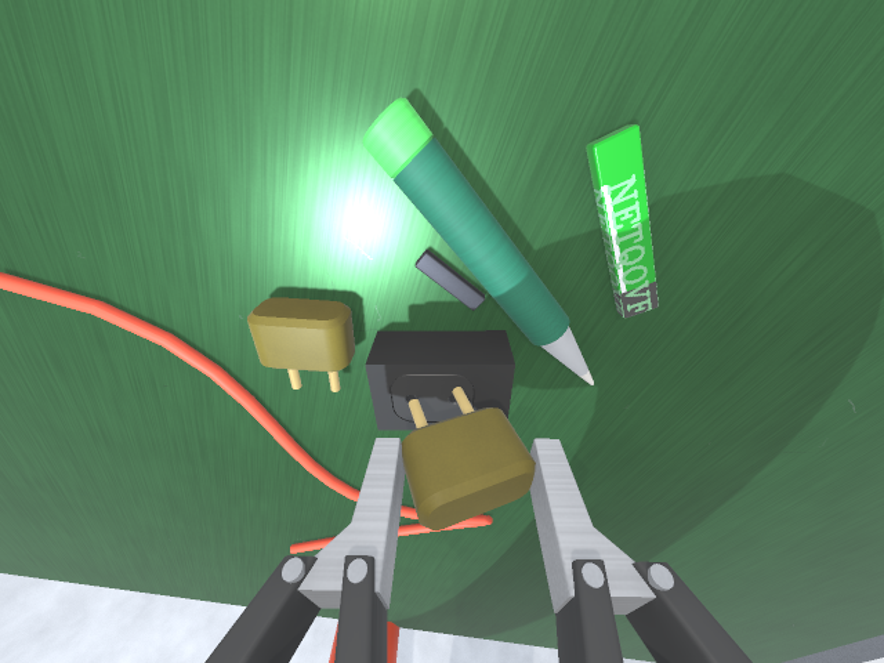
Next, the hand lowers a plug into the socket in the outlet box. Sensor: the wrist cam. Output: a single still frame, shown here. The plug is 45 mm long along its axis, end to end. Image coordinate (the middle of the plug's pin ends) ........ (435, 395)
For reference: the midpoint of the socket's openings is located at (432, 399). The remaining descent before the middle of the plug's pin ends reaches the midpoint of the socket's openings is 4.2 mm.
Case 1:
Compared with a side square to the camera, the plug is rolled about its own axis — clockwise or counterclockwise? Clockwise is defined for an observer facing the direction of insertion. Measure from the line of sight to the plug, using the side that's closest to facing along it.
clockwise
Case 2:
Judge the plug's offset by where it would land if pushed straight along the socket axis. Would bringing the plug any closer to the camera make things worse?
Yes
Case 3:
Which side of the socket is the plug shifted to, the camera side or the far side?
The camera side, 6.5 mm.
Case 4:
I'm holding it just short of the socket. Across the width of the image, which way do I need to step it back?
To the left.
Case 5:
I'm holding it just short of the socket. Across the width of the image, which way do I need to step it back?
To the left.
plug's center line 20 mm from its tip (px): (453, 435)
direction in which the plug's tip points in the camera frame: [-0.34, -0.56, 0.76]
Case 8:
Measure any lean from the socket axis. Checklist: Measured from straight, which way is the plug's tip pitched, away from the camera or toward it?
The tip is pitched 3° toward the camera.
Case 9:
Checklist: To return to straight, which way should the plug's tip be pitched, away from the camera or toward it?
The tip should be pitched 3° away from the camera.
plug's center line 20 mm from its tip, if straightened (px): (433, 435)
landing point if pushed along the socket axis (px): (435, 388)
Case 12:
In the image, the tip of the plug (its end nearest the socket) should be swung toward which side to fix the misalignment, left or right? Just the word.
right
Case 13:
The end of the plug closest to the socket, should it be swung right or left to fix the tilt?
It should be swung right.
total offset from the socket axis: 6.6 mm
